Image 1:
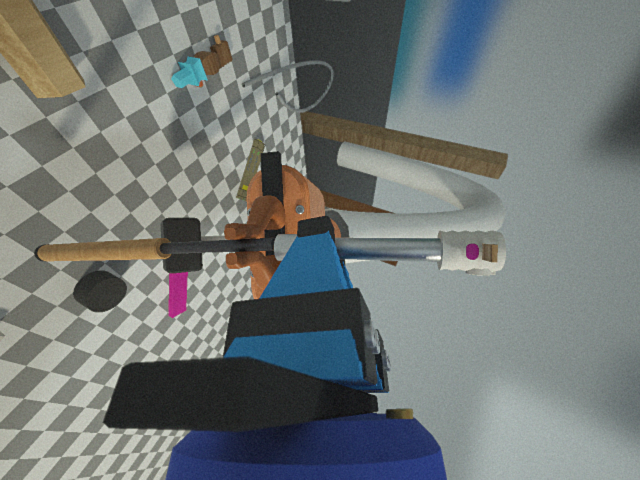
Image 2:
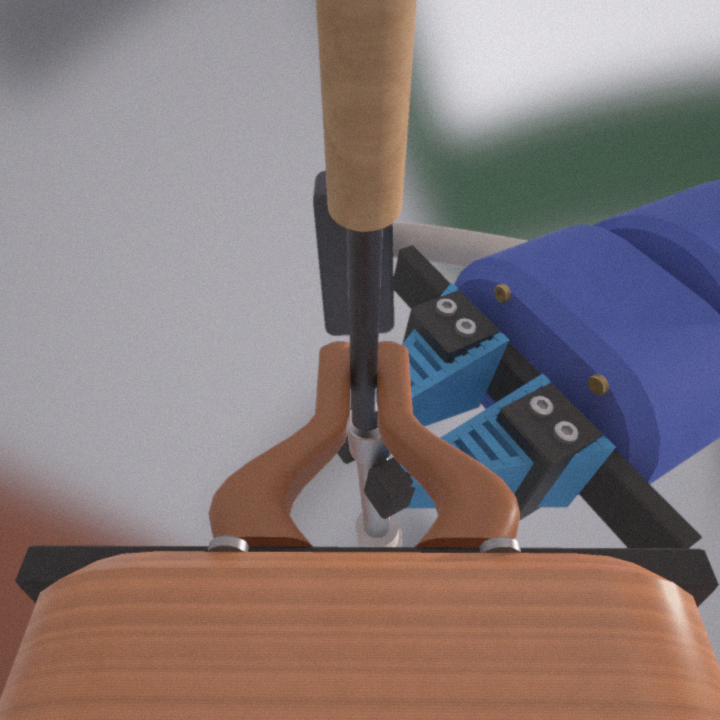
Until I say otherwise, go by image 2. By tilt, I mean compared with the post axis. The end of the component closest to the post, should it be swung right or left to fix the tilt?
It should be swung right.

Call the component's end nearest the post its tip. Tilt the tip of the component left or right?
Right

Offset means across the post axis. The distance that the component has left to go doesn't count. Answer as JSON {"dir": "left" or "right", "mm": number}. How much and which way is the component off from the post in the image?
{"dir": "right", "mm": 1.2}

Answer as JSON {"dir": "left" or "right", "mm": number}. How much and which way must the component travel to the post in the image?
{"dir": "left", "mm": 1.2}

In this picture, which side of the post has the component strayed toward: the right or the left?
It has strayed toward the right.

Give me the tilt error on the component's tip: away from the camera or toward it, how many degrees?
Away from the camera, 4.5°

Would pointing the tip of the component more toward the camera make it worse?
No

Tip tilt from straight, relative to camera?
4.5° away from the camera.

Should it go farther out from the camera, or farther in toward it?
Farther in toward the camera, 1.4 mm.

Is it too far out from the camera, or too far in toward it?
Too far out from the camera, 1.4 mm.
